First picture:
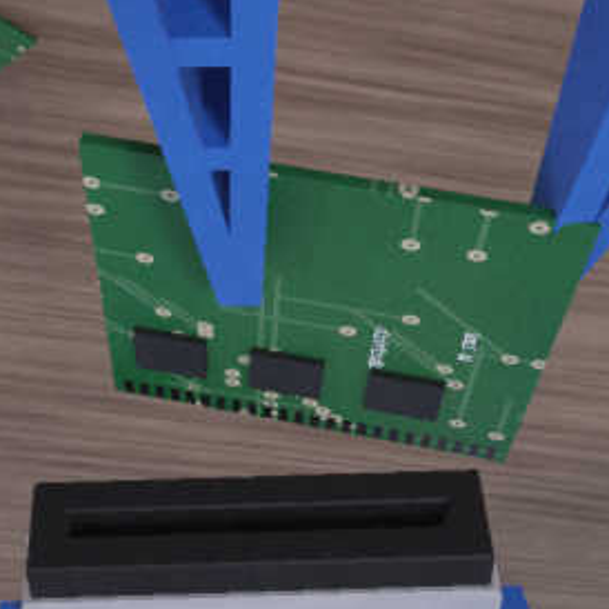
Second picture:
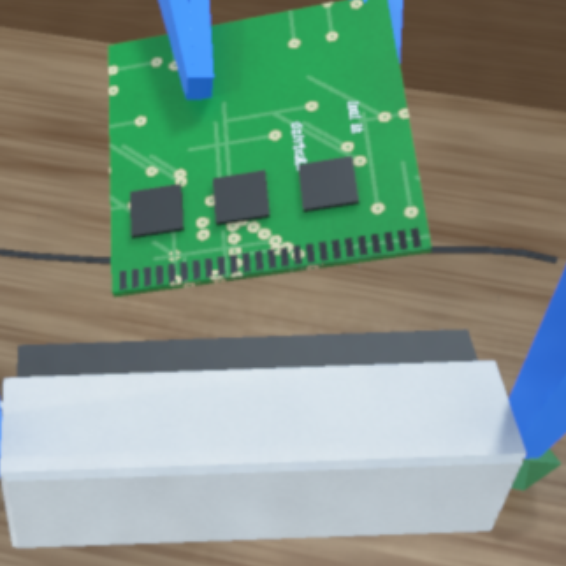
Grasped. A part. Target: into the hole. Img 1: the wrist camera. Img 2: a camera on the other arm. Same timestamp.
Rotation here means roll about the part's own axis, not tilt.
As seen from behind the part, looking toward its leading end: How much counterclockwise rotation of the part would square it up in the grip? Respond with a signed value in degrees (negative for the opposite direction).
+13
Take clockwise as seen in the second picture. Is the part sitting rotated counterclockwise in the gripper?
yes
